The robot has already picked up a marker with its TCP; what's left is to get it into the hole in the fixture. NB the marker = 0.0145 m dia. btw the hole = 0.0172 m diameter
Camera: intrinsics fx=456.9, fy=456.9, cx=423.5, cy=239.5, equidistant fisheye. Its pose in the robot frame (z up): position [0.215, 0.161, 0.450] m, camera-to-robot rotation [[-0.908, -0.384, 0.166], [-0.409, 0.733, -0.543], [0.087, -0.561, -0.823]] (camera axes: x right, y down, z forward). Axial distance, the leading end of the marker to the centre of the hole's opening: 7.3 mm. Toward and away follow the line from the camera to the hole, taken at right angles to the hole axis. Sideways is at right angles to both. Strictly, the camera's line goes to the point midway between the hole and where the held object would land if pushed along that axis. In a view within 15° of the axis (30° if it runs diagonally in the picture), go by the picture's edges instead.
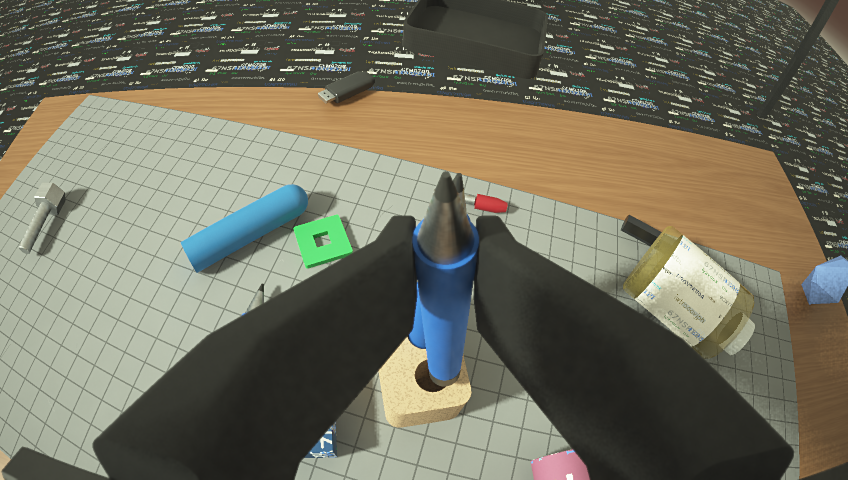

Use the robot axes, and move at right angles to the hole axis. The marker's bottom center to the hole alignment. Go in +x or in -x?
+x
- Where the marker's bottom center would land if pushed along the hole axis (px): [442, 376]
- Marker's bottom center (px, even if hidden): [444, 371]

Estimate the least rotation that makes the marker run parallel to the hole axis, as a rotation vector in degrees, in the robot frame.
[7, -5, 0]

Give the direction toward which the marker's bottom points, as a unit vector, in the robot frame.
[-0.08, -0.12, -0.99]
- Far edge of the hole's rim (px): [438, 360]

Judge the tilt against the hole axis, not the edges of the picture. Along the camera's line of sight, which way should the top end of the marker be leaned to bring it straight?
Away from the camera

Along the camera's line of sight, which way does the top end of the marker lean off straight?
Toward the camera
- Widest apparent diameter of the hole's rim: 35 px
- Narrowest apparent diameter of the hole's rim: 33 px
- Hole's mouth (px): [432, 375]

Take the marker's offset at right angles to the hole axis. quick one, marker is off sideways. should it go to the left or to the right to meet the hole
to the left

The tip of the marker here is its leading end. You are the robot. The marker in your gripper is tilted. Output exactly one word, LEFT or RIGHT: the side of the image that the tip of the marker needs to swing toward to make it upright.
LEFT

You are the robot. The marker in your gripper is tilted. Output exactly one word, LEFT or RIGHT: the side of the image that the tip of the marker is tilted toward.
RIGHT
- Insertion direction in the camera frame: [-0.09, 0.56, 0.82]
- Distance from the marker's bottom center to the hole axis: 5.0 mm
